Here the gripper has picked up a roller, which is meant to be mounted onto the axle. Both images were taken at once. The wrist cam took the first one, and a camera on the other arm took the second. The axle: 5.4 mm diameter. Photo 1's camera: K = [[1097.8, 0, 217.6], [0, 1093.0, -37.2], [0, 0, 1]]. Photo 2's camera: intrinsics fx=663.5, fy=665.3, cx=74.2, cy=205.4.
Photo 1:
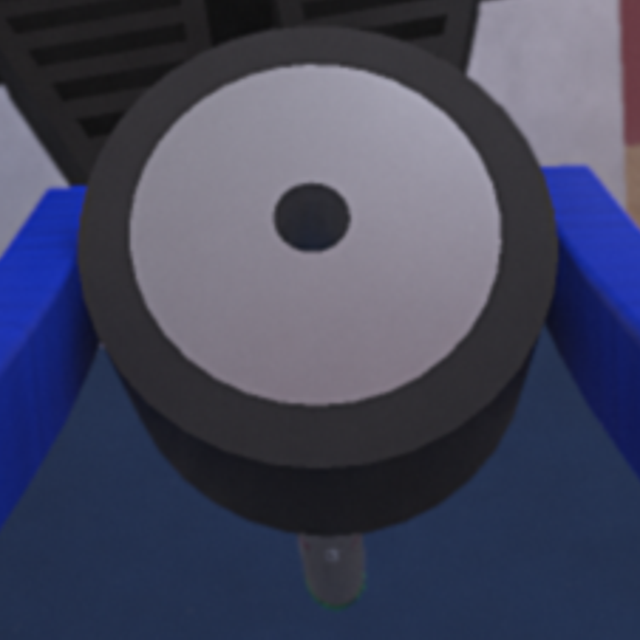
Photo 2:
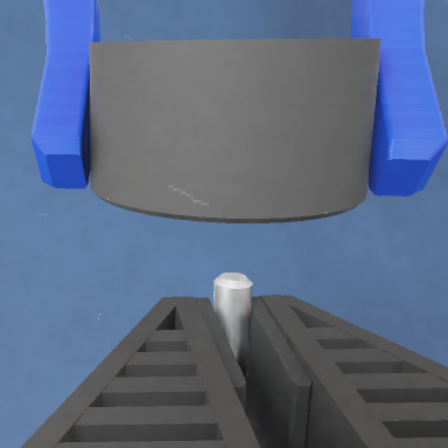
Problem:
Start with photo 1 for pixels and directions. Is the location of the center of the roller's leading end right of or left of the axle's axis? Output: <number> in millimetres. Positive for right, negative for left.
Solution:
1.5

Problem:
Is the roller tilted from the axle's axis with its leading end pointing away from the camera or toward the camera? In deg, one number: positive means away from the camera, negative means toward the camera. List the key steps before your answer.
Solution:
If it were straight, the roller would be seen about 22° from end-on
It's seen about 22° from end-on
Its tail end leans 22 - 22 = 0°
=> 0

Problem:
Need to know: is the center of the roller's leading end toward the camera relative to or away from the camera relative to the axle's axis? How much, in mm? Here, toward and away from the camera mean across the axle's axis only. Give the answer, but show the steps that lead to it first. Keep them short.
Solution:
Photo 1: leading end at [320, 318], axle at [305, 316]
Photo 2: leading end at [222, 190], axle at [233, 276]
Let g be the gap along the axis, d the offset away from photo 1's camera, and s the offset to the right in photo 1
s ≈ 1.5 mm
In photo 1 it looks -0.3 mm out along the axis: 0.37 g + 0.93 d - 0.01 s = -0.3
In photo 2 it looks 12.5 mm out along the axis: 0.95 g - 0.32 d - 0.04 s = 12.5
Solving: g = 11.6 mm, d = -4.9 mm
=> 4.9 mm toward
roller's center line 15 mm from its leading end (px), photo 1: [314, 251]
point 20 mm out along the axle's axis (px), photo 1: [296, 234]
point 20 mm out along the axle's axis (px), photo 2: [239, 138]
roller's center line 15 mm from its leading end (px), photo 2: [226, 88]
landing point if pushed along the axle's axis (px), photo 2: [219, 265]
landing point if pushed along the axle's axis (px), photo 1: [324, 360]
